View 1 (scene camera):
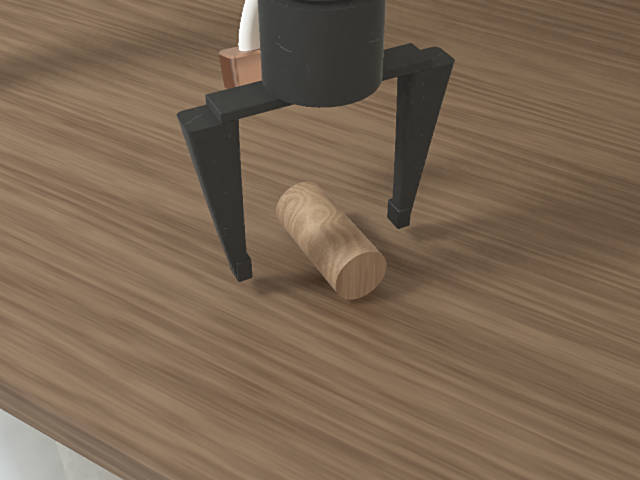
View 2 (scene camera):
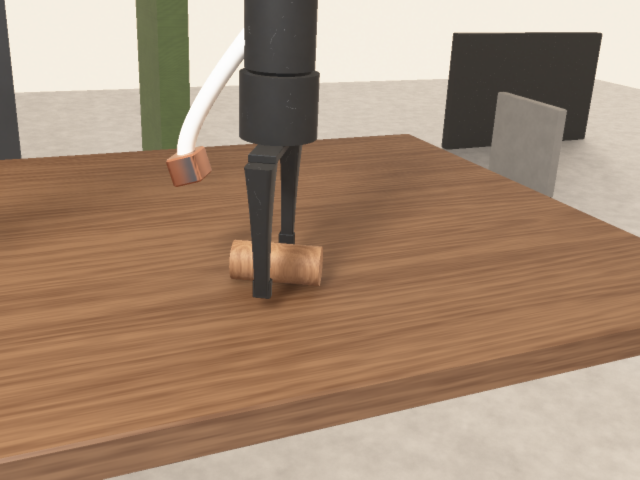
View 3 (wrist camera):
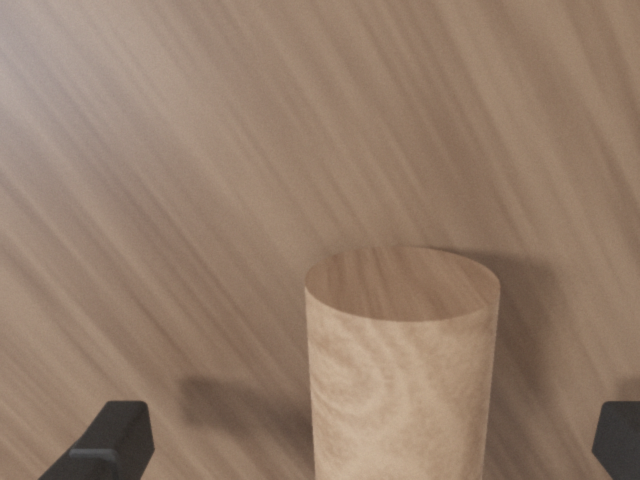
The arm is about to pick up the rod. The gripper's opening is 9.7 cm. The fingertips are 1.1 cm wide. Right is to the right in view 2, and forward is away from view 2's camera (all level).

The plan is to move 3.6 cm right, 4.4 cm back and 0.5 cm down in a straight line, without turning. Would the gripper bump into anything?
Yes
